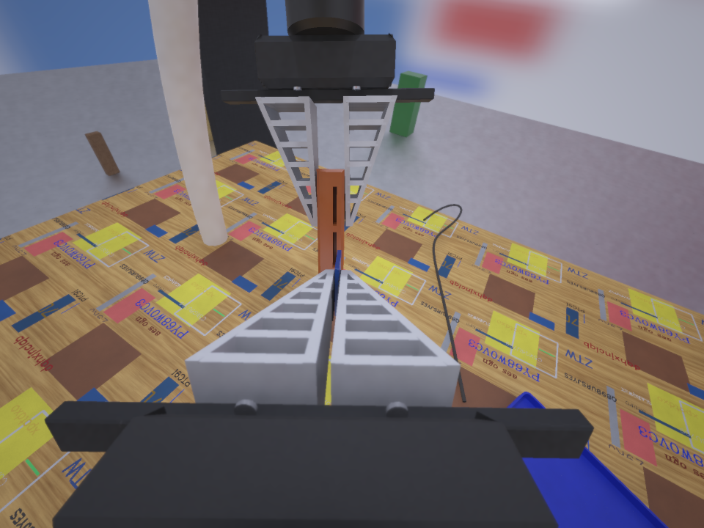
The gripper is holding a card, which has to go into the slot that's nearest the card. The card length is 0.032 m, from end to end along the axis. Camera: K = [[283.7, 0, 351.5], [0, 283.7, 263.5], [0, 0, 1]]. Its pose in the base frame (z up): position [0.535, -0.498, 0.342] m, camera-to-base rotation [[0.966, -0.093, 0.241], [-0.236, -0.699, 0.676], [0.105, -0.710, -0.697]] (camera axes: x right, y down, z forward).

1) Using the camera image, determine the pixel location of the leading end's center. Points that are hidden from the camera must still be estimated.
(339, 270)
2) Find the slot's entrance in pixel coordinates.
(334, 250)
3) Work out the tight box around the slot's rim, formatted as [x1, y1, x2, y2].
[332, 232, 336, 267]
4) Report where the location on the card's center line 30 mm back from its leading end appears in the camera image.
(336, 291)
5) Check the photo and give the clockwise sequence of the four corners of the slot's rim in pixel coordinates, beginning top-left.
(332, 232), (336, 232), (336, 267), (332, 267)
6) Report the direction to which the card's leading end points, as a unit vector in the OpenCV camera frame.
[-0.01, -0.31, 0.95]
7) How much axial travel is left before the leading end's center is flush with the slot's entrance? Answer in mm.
27.7 mm
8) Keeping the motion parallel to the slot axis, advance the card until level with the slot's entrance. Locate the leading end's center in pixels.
(340, 255)
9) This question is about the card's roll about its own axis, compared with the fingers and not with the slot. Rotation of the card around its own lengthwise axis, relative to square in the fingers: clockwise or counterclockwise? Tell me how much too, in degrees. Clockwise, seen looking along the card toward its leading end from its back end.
0°
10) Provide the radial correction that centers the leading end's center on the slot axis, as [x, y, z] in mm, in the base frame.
[-3.9, 2.7, 3.1]
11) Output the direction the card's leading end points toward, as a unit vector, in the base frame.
[0.25, 0.86, -0.44]
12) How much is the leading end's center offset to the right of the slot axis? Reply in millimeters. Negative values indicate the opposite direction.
4.7
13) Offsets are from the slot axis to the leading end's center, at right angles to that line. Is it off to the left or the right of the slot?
right
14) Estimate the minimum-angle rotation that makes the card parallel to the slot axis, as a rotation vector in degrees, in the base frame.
[0, 0, 0]
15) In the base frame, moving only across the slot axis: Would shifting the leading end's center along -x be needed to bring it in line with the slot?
yes
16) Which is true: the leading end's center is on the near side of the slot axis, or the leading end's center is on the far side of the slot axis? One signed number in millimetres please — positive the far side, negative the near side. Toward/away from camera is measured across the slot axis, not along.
3.2
